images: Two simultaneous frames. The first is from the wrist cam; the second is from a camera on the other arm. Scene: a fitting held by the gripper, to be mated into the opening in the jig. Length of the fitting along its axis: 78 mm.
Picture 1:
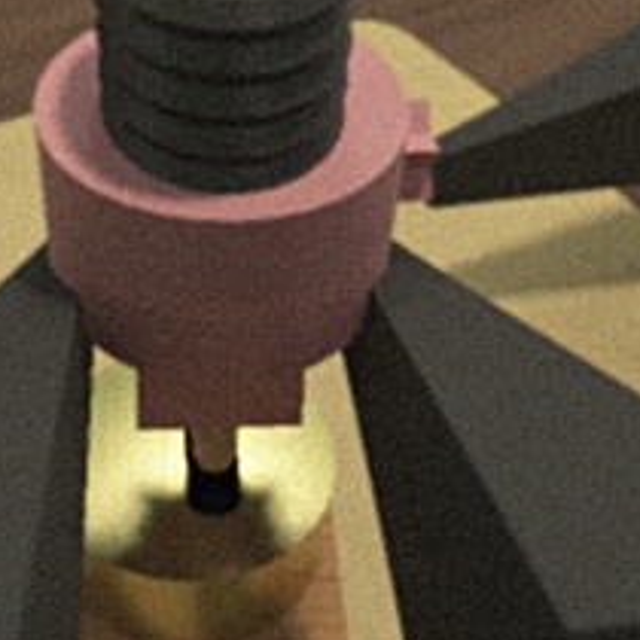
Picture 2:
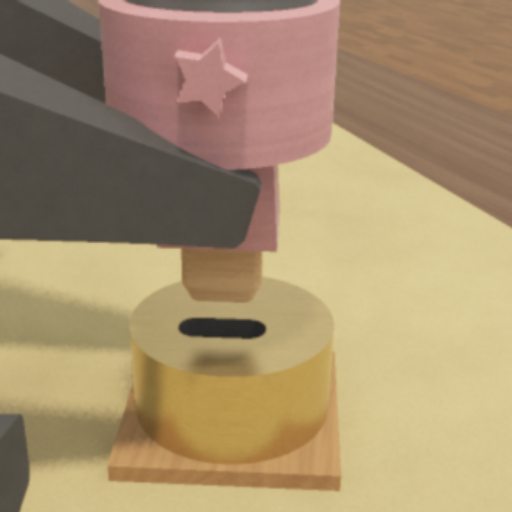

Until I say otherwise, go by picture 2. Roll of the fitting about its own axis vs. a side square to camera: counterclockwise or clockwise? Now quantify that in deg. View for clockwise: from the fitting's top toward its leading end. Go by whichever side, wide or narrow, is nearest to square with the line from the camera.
5 degrees clockwise

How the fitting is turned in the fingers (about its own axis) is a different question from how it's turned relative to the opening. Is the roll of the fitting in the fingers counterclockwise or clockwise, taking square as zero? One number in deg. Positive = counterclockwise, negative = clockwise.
0
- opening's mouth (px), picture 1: x=212, y=464
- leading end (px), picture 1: x=213, y=433
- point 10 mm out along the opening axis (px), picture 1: x=213, y=423
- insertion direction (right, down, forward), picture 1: [0.01, 0.80, 0.60]
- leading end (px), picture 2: x=222, y=296
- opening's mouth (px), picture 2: x=222, y=327
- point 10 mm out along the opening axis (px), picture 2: x=222, y=286
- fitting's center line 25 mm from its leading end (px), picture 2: x=221, y=181
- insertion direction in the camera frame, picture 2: [-0.01, 0.85, 0.53]
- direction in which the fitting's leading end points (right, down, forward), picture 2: [-0.01, 0.85, 0.53]
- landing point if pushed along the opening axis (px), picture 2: x=222, y=327
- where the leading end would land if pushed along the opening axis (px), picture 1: x=212, y=464
